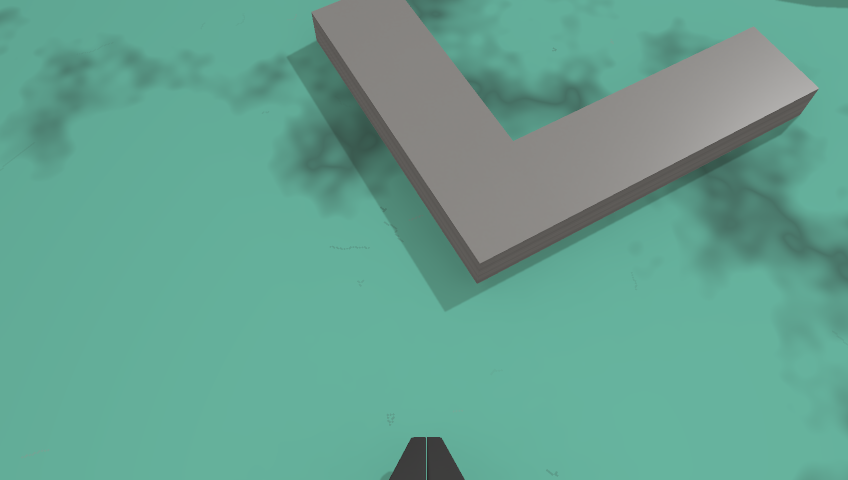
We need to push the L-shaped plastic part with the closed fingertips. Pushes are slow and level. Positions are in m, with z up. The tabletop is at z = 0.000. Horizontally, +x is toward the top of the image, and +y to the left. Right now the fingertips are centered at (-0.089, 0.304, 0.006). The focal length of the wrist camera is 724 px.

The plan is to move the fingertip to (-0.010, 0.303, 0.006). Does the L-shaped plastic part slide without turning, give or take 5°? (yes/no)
no
